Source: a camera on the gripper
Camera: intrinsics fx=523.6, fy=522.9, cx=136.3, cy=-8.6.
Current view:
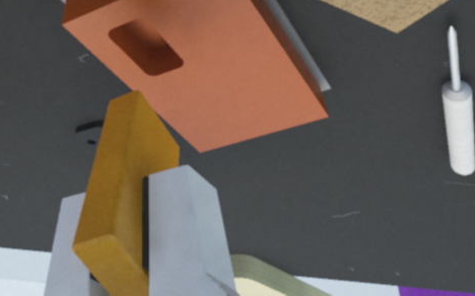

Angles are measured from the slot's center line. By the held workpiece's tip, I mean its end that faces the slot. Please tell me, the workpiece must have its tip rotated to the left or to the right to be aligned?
To the left.

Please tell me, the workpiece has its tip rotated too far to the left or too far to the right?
Too far to the right.

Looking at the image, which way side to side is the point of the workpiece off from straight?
Right

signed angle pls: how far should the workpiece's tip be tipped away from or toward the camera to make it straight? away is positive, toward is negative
-18°

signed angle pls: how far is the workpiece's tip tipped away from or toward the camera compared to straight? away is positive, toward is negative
+18°

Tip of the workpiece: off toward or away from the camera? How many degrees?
Away, 18°
